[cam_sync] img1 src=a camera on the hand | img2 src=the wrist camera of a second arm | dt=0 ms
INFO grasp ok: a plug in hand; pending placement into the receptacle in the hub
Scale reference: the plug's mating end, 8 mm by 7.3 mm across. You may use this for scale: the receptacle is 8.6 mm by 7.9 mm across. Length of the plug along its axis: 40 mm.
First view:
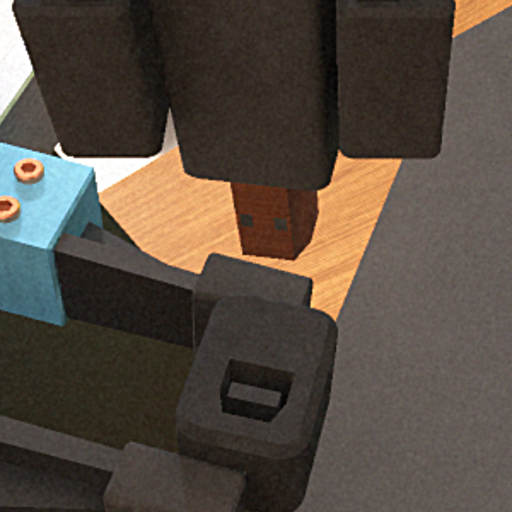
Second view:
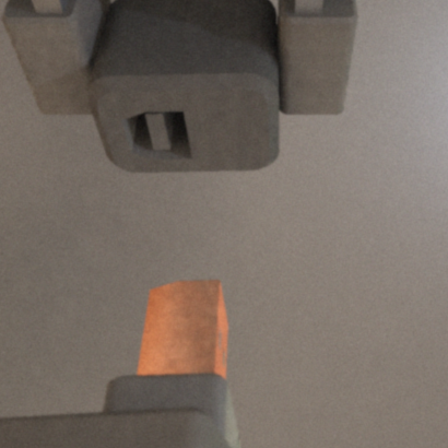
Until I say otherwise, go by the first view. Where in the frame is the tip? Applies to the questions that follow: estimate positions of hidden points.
(276, 234)

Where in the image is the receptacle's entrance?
(254, 391)

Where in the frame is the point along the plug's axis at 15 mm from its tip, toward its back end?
(263, 127)

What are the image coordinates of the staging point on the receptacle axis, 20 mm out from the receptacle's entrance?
(254, 293)

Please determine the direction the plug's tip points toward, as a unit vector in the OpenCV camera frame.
[0.02, 0.61, 0.79]

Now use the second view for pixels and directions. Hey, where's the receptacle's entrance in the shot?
(157, 136)

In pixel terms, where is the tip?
(189, 302)

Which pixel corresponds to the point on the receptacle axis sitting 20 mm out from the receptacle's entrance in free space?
(138, 270)

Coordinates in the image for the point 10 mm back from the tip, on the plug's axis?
(181, 390)

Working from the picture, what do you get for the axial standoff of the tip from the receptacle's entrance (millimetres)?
24

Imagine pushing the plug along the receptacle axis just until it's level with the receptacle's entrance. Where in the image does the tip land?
(203, 140)

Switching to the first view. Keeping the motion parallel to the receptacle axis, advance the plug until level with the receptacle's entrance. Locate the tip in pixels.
(272, 355)

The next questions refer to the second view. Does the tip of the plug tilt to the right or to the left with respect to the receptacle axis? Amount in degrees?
1° right

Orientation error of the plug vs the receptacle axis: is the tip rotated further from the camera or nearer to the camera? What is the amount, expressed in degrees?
6° further

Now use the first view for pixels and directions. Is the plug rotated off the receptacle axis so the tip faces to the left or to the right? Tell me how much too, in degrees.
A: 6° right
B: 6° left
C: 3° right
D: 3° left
A

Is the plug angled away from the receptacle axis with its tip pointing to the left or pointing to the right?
right

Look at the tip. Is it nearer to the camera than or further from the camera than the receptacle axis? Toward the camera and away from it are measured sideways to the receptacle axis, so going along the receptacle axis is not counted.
further

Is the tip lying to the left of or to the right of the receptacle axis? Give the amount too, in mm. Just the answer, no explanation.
2 mm right

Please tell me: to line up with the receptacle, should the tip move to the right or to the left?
left
